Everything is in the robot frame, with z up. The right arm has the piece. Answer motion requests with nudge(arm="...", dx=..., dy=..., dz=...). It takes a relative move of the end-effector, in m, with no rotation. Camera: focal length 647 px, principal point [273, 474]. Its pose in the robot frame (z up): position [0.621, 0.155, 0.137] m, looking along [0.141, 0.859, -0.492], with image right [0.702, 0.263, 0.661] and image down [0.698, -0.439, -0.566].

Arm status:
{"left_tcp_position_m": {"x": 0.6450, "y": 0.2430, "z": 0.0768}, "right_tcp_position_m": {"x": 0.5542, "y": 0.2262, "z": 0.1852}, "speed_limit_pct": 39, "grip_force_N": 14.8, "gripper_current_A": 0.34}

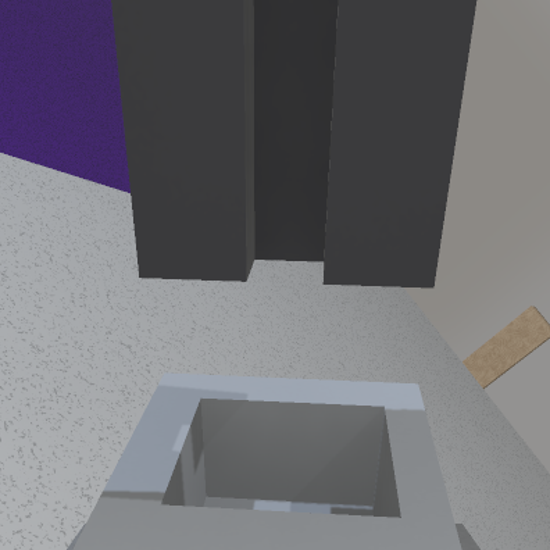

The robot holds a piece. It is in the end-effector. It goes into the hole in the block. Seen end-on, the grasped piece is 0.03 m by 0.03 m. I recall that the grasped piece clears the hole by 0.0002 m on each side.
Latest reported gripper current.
0.34 A

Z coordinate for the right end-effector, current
0.1852 m
